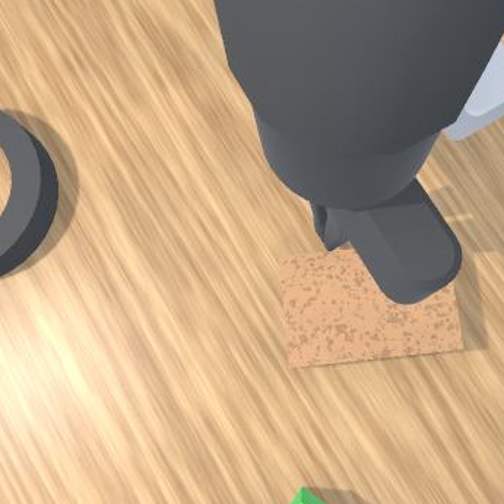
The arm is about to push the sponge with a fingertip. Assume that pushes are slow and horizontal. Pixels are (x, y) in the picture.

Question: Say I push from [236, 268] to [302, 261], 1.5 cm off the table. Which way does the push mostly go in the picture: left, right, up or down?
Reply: right

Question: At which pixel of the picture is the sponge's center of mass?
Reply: [367, 304]

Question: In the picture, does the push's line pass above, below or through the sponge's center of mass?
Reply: Above it

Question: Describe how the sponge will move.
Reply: It slides, and turns clockwise by about 10° (seen from above).
